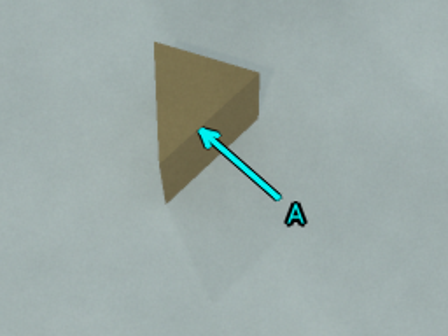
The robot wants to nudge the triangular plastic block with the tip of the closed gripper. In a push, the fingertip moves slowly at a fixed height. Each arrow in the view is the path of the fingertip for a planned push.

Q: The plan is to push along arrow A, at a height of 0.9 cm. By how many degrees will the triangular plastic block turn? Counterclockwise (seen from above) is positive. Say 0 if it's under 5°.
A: 0
